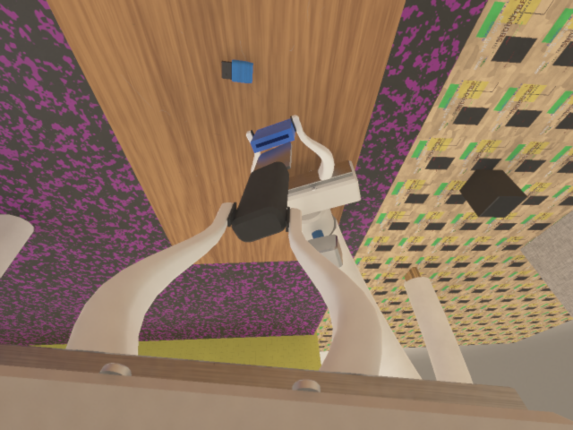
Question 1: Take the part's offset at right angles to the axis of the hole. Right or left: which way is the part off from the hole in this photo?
It's off to the right.
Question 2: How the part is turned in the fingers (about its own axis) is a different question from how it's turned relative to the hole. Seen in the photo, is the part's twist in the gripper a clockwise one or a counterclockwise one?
It's a counterclockwise twist.
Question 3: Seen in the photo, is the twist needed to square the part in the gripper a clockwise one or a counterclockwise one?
It's a clockwise twist.
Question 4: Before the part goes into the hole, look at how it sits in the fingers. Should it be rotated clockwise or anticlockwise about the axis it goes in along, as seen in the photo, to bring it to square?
It should be rotated clockwise.
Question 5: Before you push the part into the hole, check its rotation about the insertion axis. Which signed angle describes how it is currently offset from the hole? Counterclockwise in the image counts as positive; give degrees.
+5°
